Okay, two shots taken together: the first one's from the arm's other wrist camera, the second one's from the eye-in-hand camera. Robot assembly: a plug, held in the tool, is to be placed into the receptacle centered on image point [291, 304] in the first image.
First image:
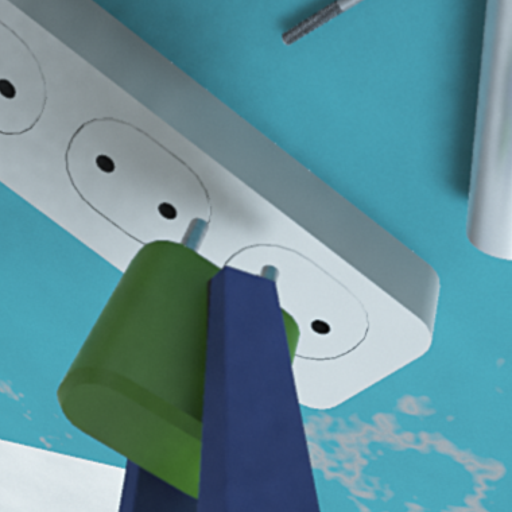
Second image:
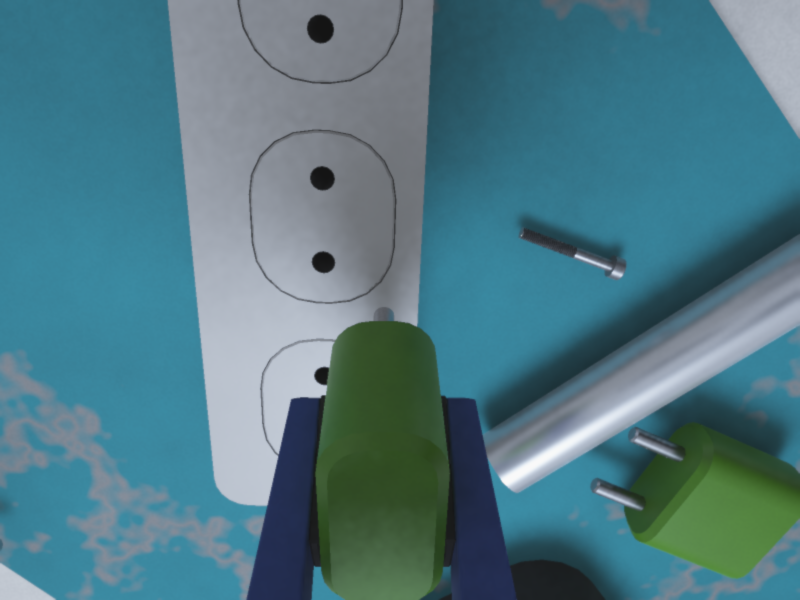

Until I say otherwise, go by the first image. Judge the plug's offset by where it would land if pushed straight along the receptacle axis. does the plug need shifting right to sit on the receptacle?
yes
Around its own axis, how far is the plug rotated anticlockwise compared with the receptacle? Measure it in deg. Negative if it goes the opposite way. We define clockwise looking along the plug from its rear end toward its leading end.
+1
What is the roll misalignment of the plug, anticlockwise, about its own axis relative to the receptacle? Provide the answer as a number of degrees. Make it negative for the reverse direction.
+1
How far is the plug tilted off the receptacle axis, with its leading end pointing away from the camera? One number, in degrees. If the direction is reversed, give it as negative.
0
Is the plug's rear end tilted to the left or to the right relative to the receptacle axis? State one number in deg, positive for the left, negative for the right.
-5
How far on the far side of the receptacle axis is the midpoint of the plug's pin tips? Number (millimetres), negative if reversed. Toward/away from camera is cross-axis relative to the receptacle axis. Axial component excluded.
-20
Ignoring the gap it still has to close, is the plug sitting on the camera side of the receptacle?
Yes
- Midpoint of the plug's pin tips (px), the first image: (235, 247)
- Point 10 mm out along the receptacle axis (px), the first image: (279, 333)
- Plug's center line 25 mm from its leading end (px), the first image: (202, 330)
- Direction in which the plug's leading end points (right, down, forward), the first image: [0.27, -0.60, 0.75]
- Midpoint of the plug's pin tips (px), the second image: (383, 352)
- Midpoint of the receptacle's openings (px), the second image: (325, 409)
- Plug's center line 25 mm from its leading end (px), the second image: (383, 426)
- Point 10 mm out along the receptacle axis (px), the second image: (320, 433)
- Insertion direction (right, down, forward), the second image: [0.00, -0.41, 0.91]
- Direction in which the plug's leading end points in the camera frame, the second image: [-0.02, -0.48, 0.87]
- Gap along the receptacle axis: 11 mm
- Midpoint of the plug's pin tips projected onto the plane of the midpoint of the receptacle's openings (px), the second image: (384, 330)
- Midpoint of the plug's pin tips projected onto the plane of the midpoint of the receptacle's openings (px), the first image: (250, 220)
